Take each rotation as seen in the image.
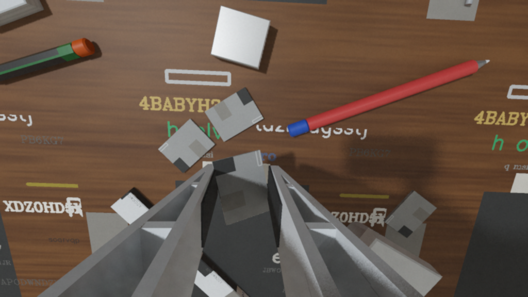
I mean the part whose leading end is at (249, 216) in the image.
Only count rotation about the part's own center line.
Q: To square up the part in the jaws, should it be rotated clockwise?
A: yes

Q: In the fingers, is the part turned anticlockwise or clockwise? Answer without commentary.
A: anticlockwise
